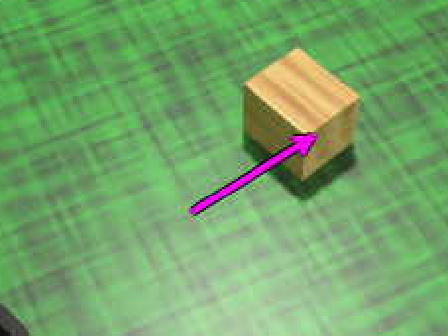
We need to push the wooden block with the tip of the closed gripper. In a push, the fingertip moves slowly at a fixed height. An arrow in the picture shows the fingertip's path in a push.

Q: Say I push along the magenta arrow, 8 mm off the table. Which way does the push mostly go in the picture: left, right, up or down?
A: right

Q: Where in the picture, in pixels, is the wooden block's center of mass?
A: (299, 113)

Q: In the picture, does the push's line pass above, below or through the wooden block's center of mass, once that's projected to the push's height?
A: Below it

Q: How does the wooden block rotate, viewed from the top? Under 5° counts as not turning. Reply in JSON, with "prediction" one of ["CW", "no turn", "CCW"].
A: {"prediction": "CCW"}
